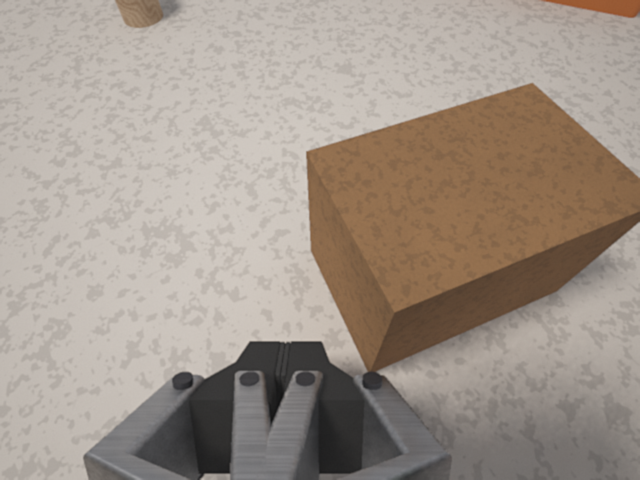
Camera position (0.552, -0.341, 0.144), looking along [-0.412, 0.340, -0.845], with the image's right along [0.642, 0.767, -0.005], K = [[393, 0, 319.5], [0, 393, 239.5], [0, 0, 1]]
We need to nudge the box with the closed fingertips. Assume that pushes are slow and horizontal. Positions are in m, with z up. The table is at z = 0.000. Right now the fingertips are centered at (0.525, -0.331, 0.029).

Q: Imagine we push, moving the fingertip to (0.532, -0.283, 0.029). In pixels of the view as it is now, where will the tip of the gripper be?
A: (422, 291)

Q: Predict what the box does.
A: It slides, and turns counterclockwise by about 15° (seen from above).

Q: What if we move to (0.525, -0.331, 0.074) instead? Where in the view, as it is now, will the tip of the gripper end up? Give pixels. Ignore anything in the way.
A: (268, 314)

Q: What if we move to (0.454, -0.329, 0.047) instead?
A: (154, 184)

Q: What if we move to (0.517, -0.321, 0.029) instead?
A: (296, 331)

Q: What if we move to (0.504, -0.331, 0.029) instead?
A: (246, 320)
